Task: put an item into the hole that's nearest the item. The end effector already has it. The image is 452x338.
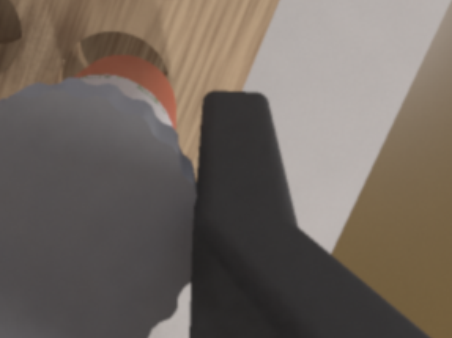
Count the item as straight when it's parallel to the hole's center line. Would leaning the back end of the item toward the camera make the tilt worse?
Yes
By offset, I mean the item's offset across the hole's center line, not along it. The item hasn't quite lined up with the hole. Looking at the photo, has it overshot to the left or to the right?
It has overshot to the right.
